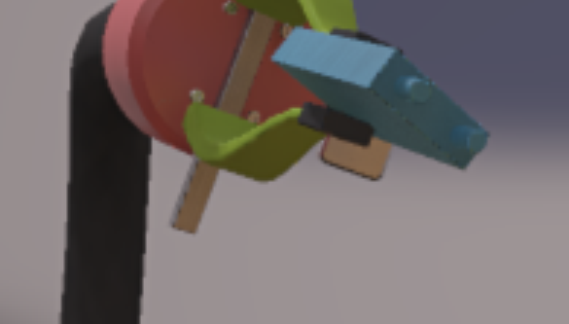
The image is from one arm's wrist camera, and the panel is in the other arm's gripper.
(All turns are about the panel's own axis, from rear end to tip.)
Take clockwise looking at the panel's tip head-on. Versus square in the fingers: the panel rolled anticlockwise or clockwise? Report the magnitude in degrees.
Clockwise, 17°
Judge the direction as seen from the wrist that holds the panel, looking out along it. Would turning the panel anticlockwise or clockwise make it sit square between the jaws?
Clockwise
